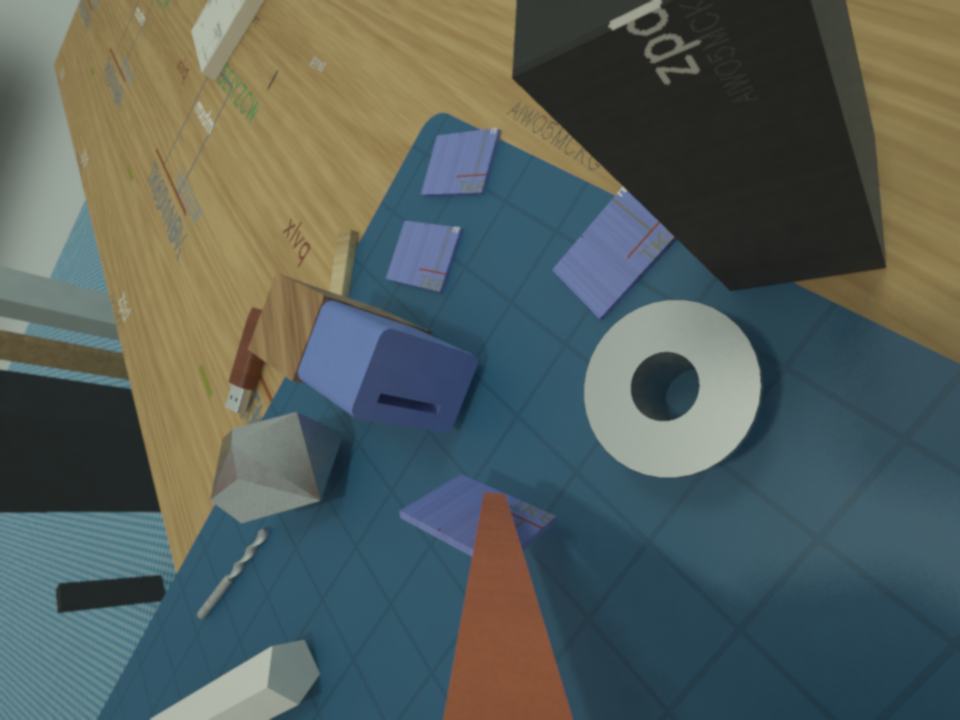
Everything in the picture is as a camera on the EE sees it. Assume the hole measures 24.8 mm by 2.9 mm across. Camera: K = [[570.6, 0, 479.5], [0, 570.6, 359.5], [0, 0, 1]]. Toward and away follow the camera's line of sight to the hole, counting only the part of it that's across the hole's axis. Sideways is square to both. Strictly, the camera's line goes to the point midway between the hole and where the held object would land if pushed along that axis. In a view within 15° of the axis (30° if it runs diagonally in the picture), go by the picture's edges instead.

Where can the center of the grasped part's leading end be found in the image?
[431, 494]

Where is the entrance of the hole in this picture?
[410, 404]

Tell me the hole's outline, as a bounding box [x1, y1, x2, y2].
[376, 393, 441, 414]

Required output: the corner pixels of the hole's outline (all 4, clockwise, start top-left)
[380, 393], [441, 405], [437, 414], [376, 402]

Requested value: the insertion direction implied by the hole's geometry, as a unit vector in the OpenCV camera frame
[-0.69, -0.31, 0.66]

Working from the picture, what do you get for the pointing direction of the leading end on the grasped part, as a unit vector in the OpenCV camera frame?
[-0.78, -0.22, 0.58]

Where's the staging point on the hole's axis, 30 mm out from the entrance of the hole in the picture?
[481, 446]

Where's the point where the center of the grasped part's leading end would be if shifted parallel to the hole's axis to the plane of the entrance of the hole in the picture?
[387, 461]

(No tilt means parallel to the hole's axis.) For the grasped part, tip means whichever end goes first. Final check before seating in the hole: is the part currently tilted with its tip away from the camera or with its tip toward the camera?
It is tilted with its tip 3° toward the camera.

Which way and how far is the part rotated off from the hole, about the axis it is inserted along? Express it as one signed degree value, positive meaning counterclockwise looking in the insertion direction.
+24°

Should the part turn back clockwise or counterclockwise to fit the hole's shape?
clockwise

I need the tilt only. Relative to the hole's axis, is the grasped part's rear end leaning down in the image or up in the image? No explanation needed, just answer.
up

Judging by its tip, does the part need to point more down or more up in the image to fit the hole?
up
